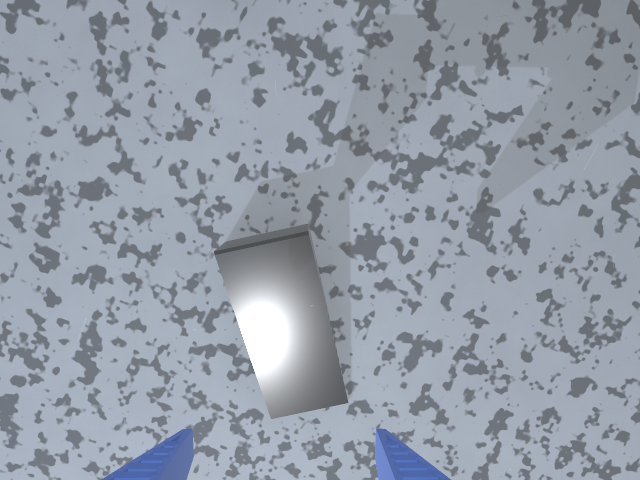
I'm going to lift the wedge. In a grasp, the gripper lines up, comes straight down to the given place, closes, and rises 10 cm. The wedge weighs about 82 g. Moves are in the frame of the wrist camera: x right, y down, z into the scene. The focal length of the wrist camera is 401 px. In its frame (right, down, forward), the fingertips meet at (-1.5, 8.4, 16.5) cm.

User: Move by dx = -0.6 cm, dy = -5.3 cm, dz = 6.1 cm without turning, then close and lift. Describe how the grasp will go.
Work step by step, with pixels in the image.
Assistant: Open fingertips: (216, 293) and (349, 294)
Their height above the table: 1.1 cm
Way in: clear.
The fingers overlap it by 1.3 cm from their tips.
Width at the pads: 5.3 cm
Once gripped, the pads press on it about 10° from head-on.
Weight: about 82 g
Center of mass: (282, 305), 0.7 cm horizontally from the middle of where it's gripped
The pads can hold that.
Answer: It's held firmly, and lifts cleanly.

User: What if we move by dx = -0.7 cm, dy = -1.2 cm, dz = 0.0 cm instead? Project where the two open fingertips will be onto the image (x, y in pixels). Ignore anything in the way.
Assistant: (176, 412) and (358, 412)

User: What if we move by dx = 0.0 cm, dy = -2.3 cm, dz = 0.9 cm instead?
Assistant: (199, 378) and (372, 379)

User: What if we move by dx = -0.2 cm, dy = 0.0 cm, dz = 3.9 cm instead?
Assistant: (214, 403) and (361, 404)

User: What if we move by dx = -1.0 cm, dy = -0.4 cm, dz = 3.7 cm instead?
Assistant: (196, 398) and (345, 398)

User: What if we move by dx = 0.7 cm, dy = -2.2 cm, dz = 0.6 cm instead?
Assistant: (214, 383) and (390, 383)

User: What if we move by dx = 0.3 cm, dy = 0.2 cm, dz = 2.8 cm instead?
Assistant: (217, 417) and (373, 417)
